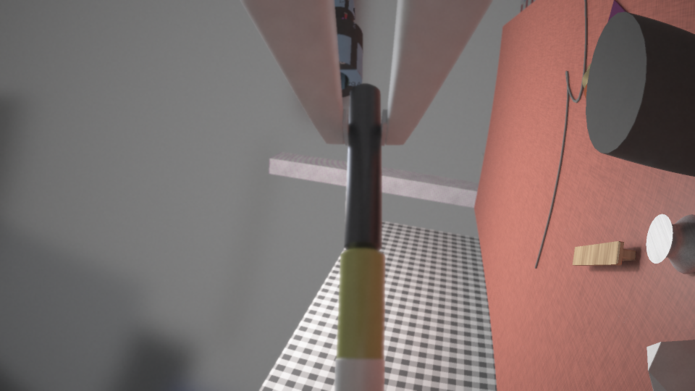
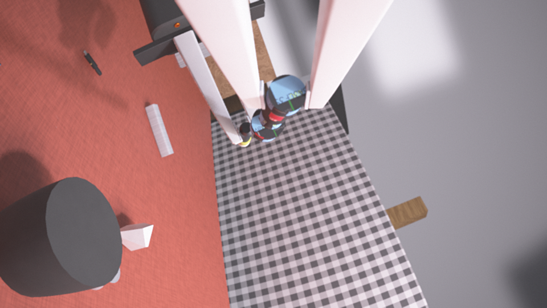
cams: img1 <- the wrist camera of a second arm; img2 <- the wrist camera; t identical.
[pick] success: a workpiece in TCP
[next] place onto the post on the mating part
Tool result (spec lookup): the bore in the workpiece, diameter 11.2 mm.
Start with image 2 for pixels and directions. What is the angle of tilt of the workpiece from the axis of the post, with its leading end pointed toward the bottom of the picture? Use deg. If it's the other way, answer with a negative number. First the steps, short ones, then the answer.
Leading end at (264, 126)
50 mm back along its center line: (273, 114)
If it were straight, that would be at (273, 114)
The difference has a component of 0.3 px toward the top of the picture
At about 1.87 px/mm, that's 0.3 / 1.87 = 0.2 mm
Its rear end leans asin(0.2 / 50) = 0° that way
So: 0
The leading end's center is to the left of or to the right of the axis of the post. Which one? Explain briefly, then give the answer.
Leading end at (264, 126), post at (246, 128)
Gap along the axis ≈ 8.0 mm
Pushed straight on, it lands at (263, 128)
Its miss has a component of 17.3 px to the right
Scale that way ≈ 1.4 px/mm
Offset = 17.3 / 1.4 = 12.4 mm
So: right
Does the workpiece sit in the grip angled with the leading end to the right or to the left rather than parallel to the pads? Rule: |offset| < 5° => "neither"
left
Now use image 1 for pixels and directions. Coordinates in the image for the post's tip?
(365, 89)
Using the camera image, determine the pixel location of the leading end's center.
(334, 81)
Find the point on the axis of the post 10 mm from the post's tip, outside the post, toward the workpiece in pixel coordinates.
(365, 68)
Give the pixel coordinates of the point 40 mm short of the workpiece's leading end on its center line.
(339, 13)
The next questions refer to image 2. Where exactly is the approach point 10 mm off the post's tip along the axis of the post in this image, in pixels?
(247, 126)
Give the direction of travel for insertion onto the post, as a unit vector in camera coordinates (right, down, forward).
[-0.12, 0.04, 0.99]
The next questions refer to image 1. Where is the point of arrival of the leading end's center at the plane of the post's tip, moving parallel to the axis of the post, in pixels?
(332, 97)
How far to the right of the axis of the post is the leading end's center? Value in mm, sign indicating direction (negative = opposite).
-11.1
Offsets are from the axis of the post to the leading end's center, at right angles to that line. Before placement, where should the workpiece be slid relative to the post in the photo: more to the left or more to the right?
It should be slid more to the right.
